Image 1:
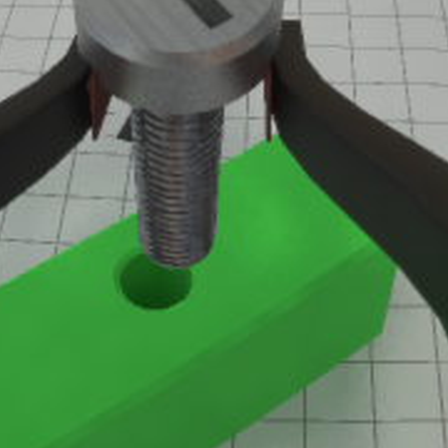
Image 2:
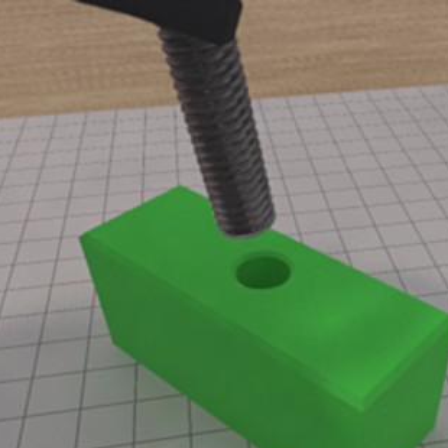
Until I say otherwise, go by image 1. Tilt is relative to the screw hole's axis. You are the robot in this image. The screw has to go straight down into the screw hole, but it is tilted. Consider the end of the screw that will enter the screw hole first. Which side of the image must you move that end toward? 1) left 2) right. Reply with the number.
2
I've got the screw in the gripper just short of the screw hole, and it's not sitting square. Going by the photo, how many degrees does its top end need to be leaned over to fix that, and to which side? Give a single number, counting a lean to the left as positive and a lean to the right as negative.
2°
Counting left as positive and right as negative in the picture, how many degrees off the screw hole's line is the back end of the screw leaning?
-2°
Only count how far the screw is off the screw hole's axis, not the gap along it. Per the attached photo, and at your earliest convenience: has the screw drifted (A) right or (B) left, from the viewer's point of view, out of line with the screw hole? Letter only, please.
A
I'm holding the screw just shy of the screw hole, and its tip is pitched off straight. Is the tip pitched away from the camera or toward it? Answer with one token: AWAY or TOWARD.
AWAY
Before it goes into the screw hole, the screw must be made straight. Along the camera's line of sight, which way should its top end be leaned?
Away from the camera
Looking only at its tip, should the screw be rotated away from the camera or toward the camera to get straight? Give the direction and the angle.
Toward the camera, 8°
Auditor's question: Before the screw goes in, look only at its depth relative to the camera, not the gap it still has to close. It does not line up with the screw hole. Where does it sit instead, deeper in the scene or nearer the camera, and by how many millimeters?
Nearer the camera, 4 mm
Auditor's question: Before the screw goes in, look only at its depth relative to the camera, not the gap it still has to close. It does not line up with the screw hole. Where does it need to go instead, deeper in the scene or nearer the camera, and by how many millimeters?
Deeper in the scene, 4 mm
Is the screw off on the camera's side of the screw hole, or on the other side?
the camera's side
